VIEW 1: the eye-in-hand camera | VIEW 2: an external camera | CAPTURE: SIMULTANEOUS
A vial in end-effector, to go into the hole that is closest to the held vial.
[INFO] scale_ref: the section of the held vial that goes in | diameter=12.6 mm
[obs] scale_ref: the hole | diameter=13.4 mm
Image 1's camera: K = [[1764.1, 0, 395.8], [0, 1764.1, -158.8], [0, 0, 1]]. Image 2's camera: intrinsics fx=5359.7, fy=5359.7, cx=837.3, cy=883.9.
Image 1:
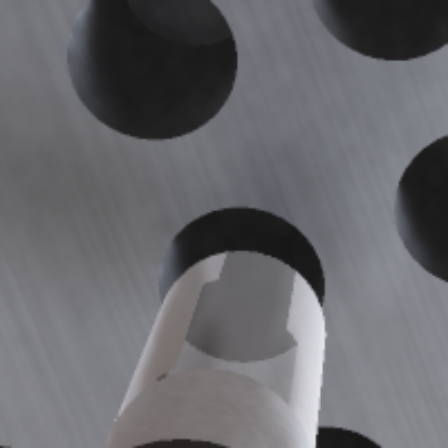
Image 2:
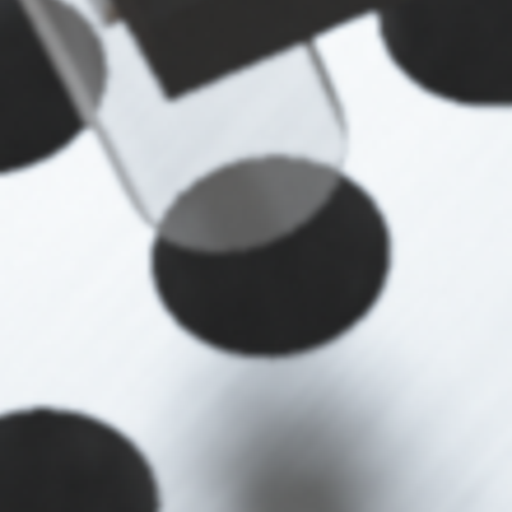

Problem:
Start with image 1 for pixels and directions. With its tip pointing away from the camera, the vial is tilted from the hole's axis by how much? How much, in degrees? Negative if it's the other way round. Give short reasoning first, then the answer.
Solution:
If it were straight, the vial would be seen about 27° from end-on
It's seen about 18° from end-on
Its tail end leans 27 - 18 = 9° closer to the camera, so its tip points farther from the camera
=> 9
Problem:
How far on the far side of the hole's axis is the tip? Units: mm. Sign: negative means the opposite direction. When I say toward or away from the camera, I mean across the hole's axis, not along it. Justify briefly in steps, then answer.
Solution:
Image 1: tip at (242, 330), hole at (241, 285)
Image 2: tip at (237, 156), hole at (271, 255)
Let g be the gap along the axis, d the offset away from image 1's camera, and s the offset to the right in image 1
s ≈ 0.8 mm
In image 1 it looks 3.2 mm out along the axis: 0.44 g + 0.9 d - 0.01 s = 3.2
In image 2 it looks 5.4 mm out along the axis: 0.56 g + 0.15 d + 0.81 s = 5.4
Solving: g = 8.7 mm, d = -0.7 mm
=> -0.7
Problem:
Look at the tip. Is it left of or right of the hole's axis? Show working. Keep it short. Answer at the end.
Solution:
Tip at (242, 330), hole at (241, 285)
Gap along the axis ≈ 8.7 mm
Pushed straight in, it lands at (253, 279)
Its miss has a component of 10.5 px right
Scale that way ≈ 12.44 px/mm
Offset = 10.5 / 12.44 = 0.8 mm
=> right
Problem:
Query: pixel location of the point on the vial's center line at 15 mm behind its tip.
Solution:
(225, 401)
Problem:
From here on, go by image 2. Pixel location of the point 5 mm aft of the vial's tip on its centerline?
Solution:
(214, 107)
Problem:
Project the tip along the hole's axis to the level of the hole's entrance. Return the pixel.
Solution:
(253, 248)
